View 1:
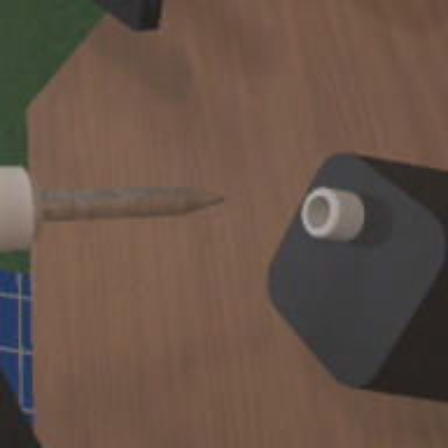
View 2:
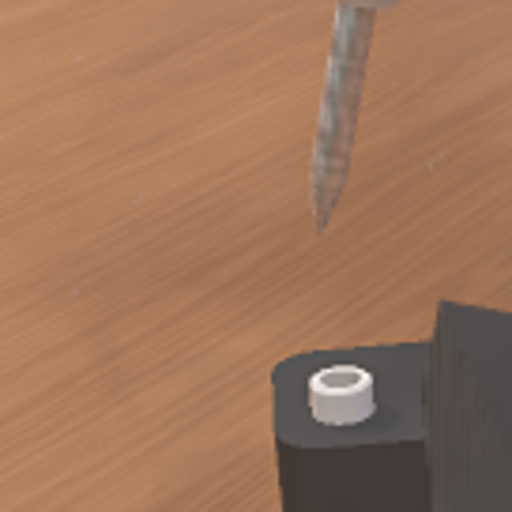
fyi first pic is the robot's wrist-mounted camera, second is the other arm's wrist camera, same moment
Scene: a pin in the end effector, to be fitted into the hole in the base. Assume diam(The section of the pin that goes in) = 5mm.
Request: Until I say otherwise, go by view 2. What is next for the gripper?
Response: Swing the pin's rear end 14 degrees left, pivoting on its tip. Move the pin 1 mm right and 4 mm towards the camera. Then guide it straight in.
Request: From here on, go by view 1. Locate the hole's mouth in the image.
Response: (318, 212)
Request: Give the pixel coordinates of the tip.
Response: (224, 198)
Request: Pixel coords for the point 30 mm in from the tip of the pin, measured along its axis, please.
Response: (38, 207)
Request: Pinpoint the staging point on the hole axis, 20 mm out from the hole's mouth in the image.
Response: (205, 192)
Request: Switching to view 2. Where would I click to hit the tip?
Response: (318, 234)
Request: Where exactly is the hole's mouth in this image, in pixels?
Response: (340, 378)
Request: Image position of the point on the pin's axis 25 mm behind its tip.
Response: (350, 45)
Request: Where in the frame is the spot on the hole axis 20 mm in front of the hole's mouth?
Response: (329, 238)
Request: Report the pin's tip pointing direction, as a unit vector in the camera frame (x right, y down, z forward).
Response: [-0.16, 0.87, 0.46]
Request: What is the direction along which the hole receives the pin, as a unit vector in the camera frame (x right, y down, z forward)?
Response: [0.08, 0.87, 0.48]
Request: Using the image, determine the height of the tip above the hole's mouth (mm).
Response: 19 mm
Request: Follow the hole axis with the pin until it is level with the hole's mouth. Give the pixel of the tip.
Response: (329, 367)
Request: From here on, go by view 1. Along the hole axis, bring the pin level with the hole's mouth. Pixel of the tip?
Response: (336, 218)
